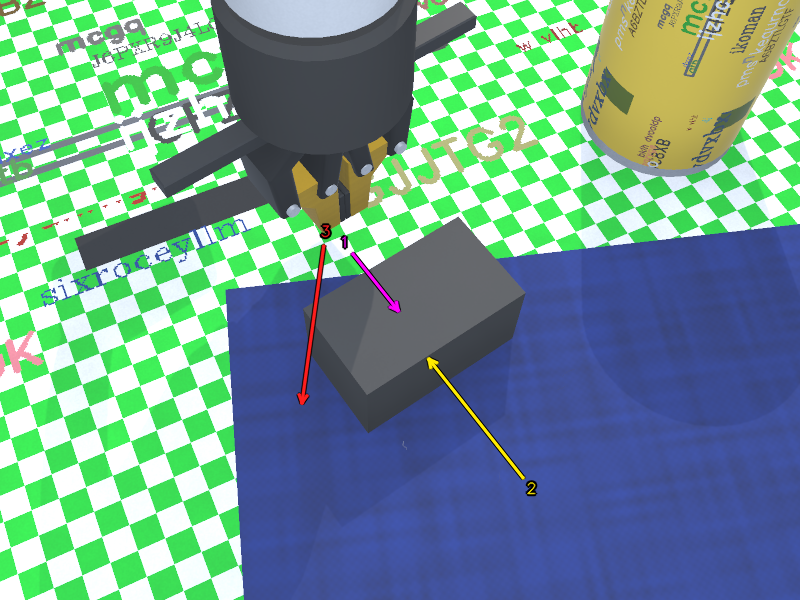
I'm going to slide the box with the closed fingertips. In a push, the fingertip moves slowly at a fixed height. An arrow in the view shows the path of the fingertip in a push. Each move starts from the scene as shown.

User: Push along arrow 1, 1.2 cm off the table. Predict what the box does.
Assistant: It slides along with almost no turn.

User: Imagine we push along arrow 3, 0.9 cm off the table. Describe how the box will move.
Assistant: It slides, and turns counterclockwise by about 35° (seen from above).
